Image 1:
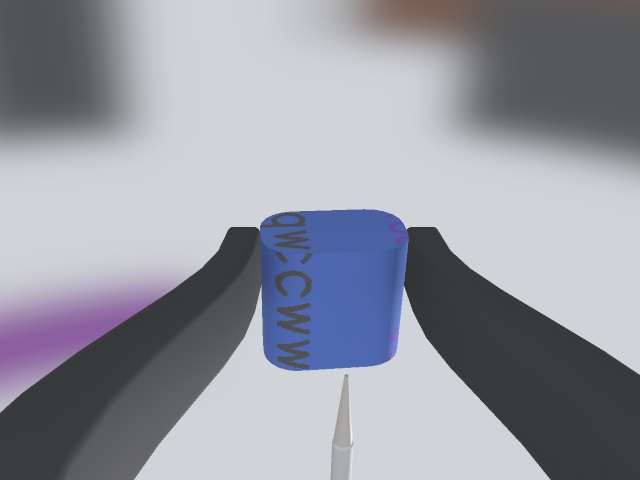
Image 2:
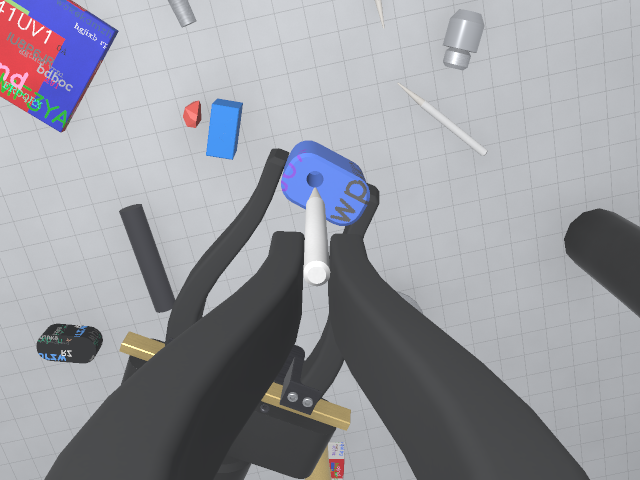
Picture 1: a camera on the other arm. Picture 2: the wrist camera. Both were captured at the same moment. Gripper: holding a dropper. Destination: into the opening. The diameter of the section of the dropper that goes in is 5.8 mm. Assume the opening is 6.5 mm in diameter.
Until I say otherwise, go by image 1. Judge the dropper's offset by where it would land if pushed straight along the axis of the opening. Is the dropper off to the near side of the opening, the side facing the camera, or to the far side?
near

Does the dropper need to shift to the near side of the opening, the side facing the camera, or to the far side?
far
